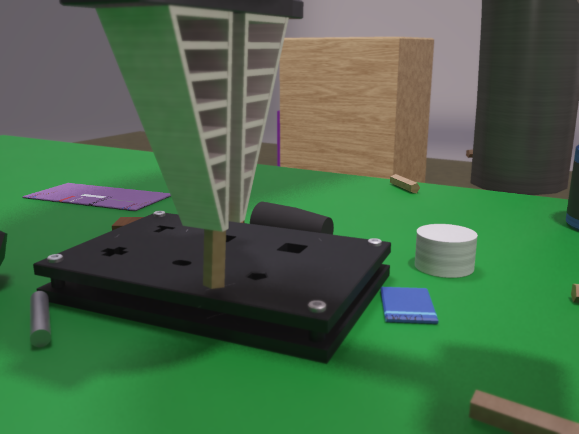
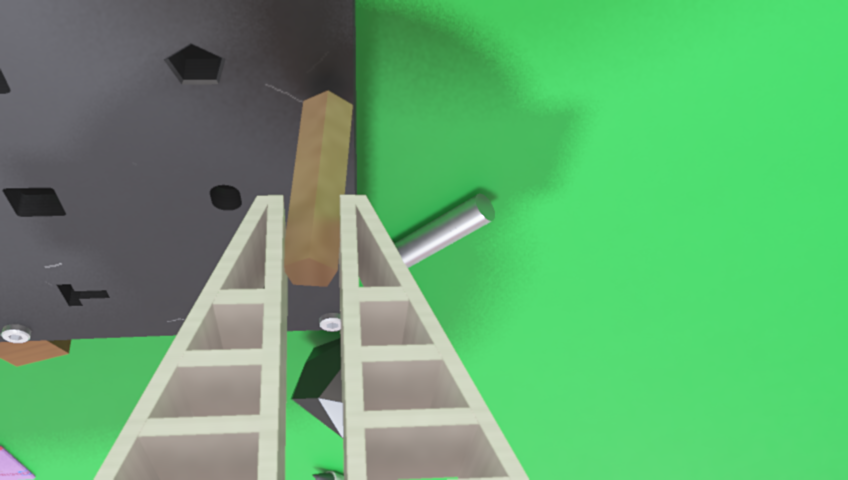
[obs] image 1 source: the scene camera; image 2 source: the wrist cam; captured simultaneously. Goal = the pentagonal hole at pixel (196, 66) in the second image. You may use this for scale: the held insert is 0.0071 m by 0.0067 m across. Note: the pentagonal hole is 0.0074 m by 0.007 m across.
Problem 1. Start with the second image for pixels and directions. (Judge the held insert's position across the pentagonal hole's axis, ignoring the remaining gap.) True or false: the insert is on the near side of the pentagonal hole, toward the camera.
False
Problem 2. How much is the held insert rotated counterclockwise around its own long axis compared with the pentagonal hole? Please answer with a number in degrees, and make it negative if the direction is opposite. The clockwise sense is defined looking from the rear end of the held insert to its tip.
-2
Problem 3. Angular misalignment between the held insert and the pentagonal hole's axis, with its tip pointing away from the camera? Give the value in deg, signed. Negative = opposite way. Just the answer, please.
0
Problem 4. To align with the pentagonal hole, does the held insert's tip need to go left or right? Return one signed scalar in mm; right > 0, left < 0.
-19
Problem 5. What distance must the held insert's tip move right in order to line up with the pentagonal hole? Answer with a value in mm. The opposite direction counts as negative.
-19
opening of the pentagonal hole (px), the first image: (257, 275)
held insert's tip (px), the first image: (214, 285)
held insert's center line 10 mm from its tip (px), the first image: (215, 255)
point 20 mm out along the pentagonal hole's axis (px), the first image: (256, 220)
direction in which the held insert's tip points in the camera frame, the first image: [-0.05, 0.98, 0.21]
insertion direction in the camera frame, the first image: [0.00, 0.96, 0.28]
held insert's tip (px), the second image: (328, 108)
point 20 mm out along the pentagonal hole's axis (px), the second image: (185, 181)
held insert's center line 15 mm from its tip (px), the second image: (318, 190)
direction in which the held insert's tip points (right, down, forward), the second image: [0.02, -0.83, 0.56]
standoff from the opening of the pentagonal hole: 2 mm
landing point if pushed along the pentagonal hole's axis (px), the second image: (327, 96)
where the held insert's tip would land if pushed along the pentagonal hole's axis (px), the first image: (214, 291)
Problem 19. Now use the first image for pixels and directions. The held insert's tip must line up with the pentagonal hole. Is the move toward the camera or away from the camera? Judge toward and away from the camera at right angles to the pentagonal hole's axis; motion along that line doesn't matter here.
away
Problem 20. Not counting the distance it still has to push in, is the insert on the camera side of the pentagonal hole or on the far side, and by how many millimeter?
On the camera side, 13 mm.
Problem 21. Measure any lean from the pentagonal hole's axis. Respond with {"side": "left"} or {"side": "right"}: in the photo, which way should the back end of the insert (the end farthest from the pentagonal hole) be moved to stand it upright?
{"side": "left"}
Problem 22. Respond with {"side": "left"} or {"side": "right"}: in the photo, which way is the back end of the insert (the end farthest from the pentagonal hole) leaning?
{"side": "right"}
